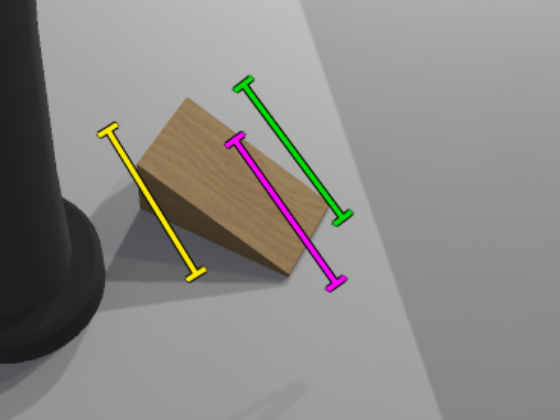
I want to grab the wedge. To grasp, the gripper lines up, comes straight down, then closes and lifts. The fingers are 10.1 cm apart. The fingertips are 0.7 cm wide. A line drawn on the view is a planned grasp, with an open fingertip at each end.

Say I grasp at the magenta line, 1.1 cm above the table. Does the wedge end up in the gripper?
No.
